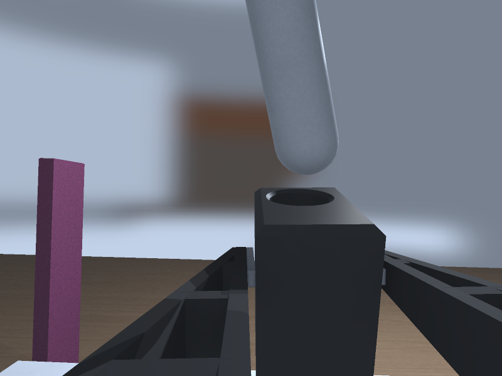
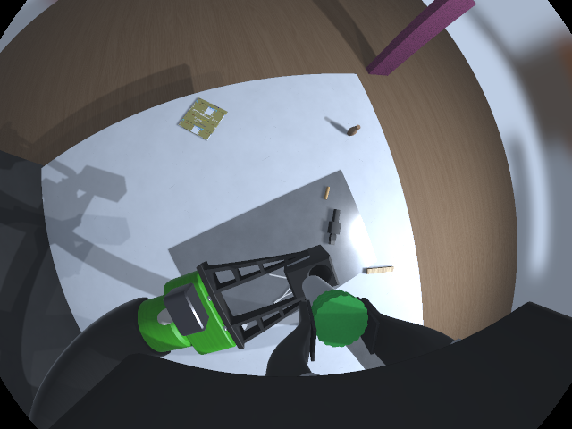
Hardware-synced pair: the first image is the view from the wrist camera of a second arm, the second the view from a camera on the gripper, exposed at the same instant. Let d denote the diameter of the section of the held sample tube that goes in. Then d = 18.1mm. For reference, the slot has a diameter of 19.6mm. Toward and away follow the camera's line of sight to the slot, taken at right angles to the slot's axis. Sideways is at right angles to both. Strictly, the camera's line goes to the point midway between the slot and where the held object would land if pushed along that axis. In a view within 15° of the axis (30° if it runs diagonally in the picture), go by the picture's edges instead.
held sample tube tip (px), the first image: (311, 173)
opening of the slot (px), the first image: (299, 196)
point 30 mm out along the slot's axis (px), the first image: (302, 100)
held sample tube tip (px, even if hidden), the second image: (311, 284)
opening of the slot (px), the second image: (319, 275)
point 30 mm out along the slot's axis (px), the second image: (325, 287)
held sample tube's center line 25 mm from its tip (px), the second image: (315, 289)
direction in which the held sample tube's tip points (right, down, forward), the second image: [0.00, 0.21, 0.98]
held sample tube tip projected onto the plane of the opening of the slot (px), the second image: (310, 280)
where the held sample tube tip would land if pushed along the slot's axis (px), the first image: (310, 204)
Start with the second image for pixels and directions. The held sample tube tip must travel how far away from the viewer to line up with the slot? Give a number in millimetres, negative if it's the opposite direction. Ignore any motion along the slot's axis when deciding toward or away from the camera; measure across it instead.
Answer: -2
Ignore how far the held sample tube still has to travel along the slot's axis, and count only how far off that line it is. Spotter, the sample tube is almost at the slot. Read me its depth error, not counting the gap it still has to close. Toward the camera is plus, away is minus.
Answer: -2 mm
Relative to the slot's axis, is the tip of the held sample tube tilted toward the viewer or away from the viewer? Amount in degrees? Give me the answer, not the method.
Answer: away, 11°
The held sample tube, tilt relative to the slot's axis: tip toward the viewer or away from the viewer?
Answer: away
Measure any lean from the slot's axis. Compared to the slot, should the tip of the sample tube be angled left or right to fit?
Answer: Right.
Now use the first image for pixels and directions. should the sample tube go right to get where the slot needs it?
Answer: no
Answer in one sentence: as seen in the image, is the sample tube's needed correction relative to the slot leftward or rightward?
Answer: Its needed correction is leftward.
